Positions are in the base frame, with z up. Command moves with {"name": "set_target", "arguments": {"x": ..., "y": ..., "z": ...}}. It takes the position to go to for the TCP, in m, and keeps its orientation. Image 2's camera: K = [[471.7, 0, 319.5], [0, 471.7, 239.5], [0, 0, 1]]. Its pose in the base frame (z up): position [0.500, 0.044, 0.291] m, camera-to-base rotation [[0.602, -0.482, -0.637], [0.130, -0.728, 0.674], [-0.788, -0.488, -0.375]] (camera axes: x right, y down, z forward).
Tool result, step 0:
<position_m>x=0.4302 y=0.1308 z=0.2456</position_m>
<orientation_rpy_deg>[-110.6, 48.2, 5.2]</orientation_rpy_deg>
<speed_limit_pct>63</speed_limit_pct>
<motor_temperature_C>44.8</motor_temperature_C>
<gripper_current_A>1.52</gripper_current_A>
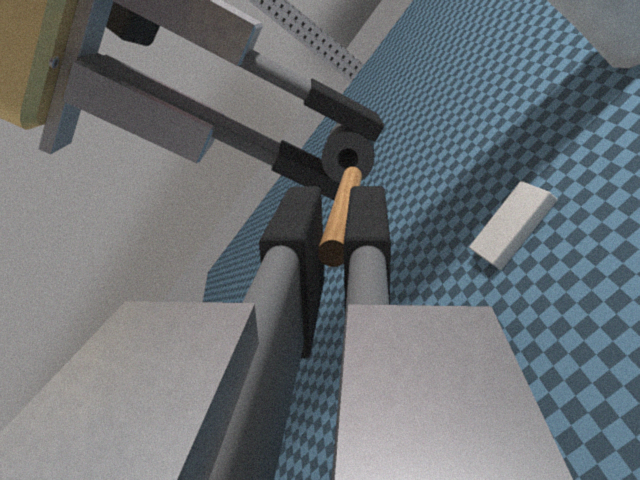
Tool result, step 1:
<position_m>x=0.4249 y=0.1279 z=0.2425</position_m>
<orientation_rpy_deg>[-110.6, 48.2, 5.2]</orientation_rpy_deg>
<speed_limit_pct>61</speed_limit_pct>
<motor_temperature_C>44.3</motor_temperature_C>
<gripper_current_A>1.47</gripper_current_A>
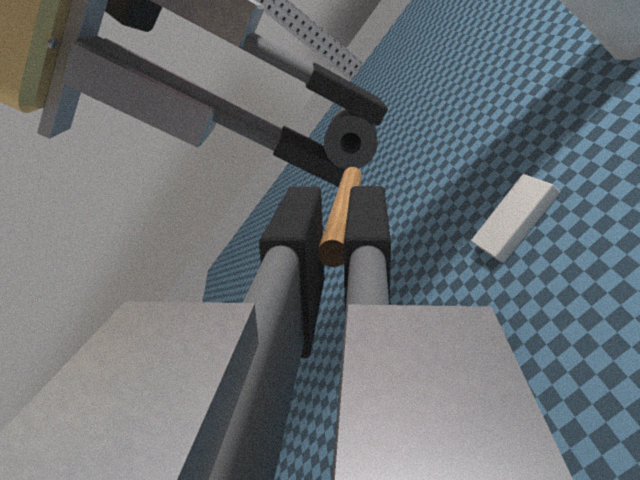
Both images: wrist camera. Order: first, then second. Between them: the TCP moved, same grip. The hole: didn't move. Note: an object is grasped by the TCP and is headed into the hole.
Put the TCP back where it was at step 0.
{"name": "set_target", "arguments": {"x": 0.4302, "y": 0.1308, "z": 0.2456}}
